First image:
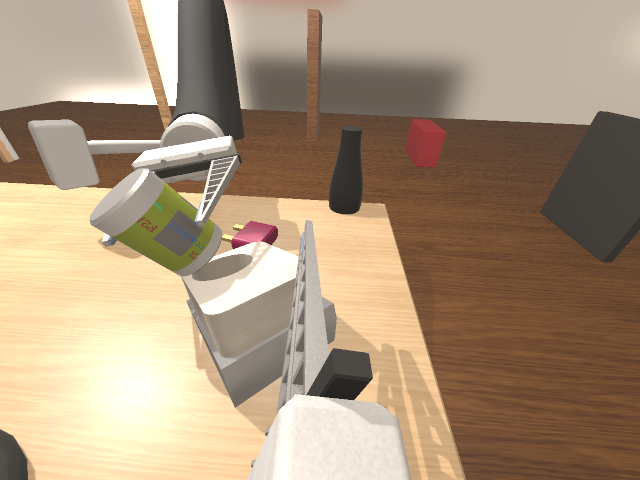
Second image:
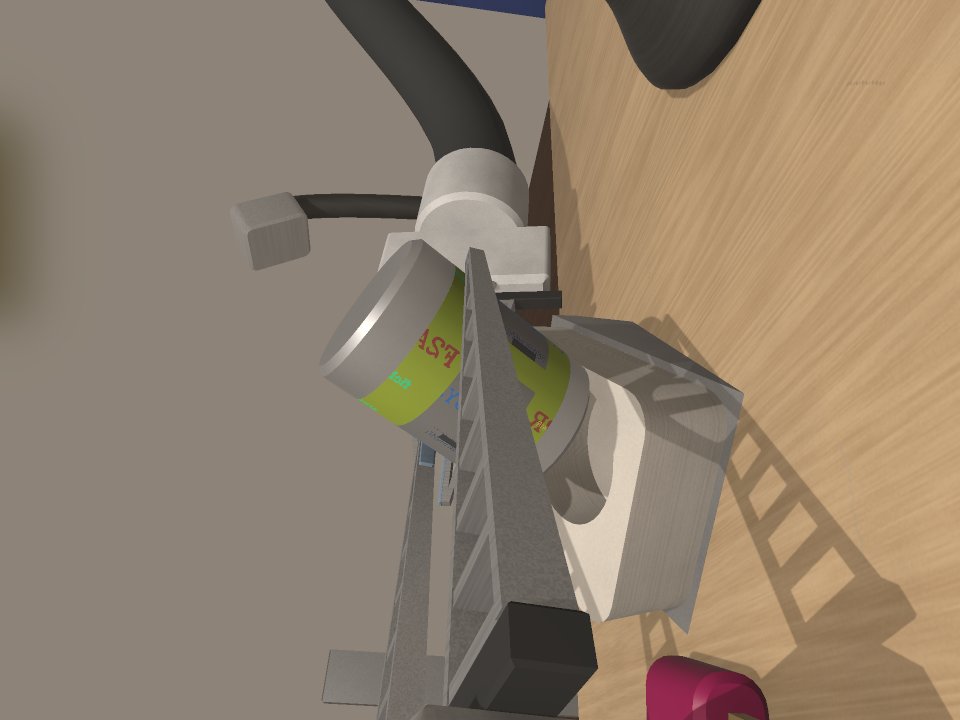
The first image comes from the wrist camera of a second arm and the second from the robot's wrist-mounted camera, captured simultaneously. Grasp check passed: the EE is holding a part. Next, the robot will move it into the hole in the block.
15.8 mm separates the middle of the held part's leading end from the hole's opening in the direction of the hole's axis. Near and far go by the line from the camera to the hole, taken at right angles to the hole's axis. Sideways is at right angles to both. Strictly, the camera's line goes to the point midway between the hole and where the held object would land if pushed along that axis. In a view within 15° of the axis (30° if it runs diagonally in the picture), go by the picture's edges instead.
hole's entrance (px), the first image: [223, 266]
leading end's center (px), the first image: [200, 251]
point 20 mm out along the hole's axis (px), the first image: [215, 242]
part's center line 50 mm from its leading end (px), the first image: [137, 207]
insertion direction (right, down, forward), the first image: [0.18, 0.93, 0.32]
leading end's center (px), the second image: [539, 428]
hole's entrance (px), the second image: [570, 451]
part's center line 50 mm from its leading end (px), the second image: [404, 330]
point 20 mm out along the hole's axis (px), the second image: [514, 455]
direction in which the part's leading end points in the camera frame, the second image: [0.76, 0.56, 0.32]
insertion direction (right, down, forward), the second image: [0.92, 0.00, 0.40]
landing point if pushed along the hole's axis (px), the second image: [584, 425]
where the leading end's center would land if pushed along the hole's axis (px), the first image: [207, 269]
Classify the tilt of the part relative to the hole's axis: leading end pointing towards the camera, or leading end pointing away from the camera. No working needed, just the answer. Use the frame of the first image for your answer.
away
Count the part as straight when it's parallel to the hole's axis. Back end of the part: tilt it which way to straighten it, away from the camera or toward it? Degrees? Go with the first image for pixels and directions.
Away from the camera, 16°
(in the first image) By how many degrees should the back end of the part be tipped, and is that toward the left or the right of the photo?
30°, toward the right.
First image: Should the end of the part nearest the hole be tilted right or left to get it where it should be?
left
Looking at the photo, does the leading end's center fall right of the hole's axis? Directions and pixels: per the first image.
no
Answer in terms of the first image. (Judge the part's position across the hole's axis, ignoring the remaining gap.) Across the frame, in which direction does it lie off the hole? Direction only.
left
